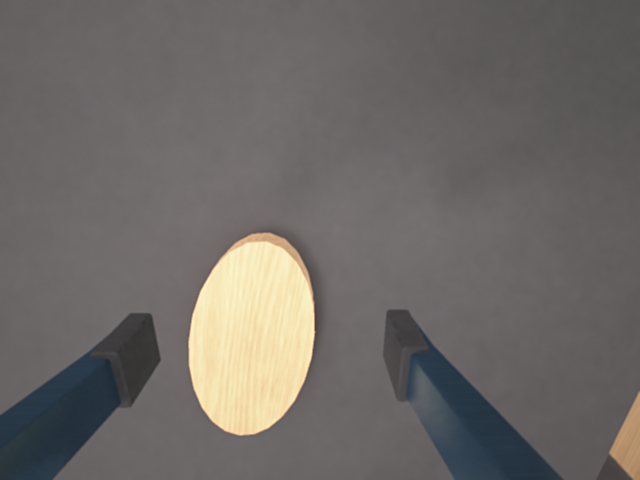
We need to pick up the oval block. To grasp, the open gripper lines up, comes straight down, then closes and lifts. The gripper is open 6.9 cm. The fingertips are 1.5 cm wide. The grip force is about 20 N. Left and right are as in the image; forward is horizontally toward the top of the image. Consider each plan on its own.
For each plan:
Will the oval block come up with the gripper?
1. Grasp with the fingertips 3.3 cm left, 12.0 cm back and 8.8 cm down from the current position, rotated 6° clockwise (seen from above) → Yes.
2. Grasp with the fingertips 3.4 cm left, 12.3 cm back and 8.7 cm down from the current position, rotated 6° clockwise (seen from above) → Yes.
